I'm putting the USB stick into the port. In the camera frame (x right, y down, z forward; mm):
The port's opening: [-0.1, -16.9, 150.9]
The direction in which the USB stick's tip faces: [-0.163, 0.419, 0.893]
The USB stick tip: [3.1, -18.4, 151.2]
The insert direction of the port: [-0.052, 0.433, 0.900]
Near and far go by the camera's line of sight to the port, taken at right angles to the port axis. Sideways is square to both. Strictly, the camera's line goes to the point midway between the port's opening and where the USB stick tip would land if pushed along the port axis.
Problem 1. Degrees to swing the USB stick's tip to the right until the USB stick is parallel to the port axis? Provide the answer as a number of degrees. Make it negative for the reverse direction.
6

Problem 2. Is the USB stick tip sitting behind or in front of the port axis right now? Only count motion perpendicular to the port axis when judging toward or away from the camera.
behind

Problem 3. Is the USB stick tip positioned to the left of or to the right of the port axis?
right
